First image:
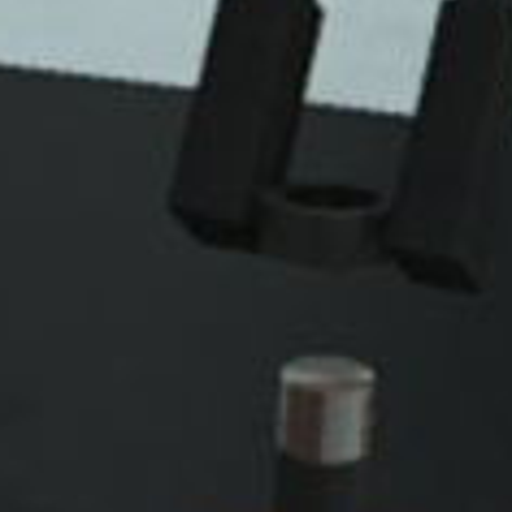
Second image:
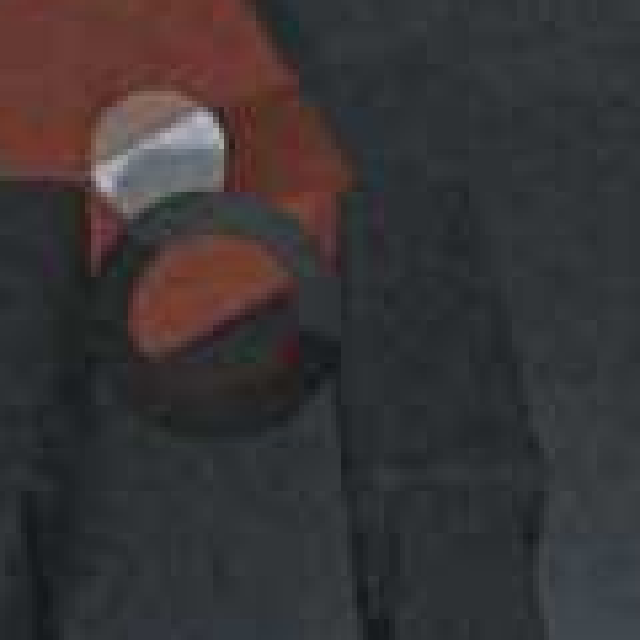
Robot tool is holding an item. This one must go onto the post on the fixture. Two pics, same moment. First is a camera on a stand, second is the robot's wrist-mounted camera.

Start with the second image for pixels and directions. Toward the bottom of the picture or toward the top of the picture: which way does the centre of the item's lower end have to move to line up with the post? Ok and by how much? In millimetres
14 mm up

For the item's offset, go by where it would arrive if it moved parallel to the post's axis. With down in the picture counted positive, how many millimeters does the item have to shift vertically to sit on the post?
-14 mm

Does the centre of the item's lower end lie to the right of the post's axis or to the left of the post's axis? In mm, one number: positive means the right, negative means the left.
+5

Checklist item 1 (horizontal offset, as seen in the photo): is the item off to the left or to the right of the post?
Right

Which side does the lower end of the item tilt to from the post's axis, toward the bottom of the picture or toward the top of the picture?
up
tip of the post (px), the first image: (328, 374)
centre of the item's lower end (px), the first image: (330, 248)
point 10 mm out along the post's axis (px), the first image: (333, 305)
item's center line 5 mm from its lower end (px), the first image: (331, 213)
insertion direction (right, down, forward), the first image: [-0.06, 0.95, 0.29]
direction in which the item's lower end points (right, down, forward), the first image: [-0.02, 0.98, 0.17]
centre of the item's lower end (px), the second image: (210, 307)
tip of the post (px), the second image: (157, 156)
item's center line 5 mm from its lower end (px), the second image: (214, 314)
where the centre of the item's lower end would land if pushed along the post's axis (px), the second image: (210, 306)
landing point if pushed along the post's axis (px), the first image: (324, 331)
